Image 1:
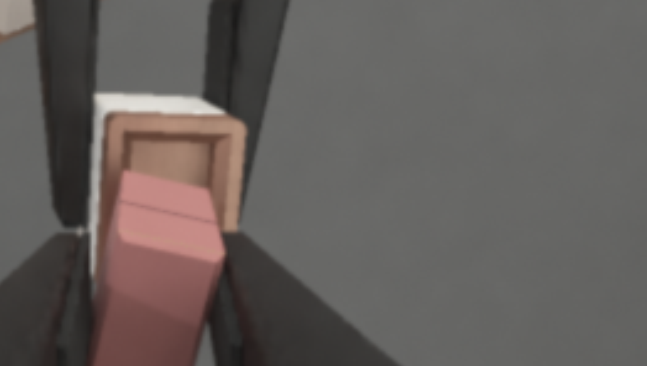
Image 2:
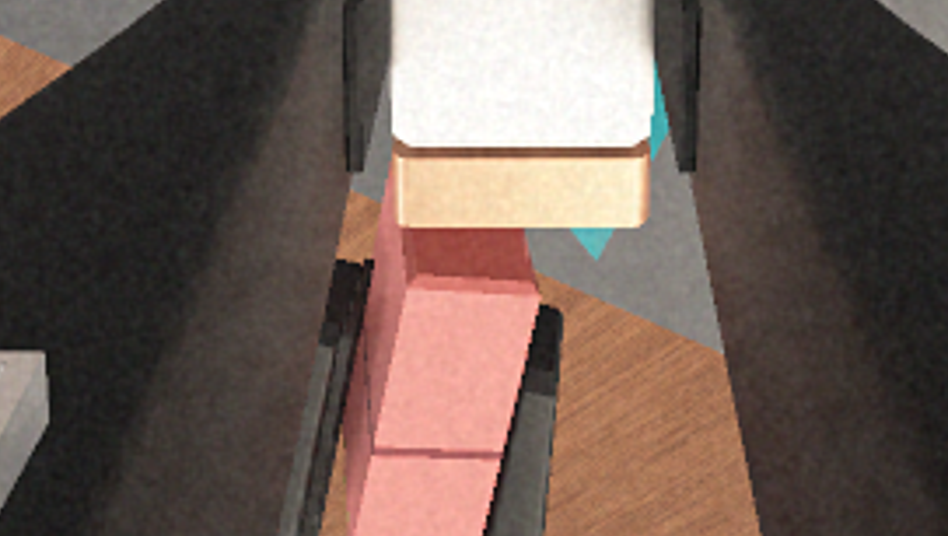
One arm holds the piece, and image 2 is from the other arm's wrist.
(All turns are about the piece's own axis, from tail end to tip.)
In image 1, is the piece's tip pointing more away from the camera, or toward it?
away

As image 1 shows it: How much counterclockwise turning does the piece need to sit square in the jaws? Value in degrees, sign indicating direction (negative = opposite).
14.0

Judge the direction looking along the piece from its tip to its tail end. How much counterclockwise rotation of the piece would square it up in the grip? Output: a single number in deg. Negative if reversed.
-14.0

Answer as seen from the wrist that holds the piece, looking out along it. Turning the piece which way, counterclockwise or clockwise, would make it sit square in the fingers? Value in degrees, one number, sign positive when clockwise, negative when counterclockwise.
-14.0

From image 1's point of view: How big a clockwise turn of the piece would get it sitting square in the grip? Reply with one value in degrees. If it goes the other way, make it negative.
-14.0
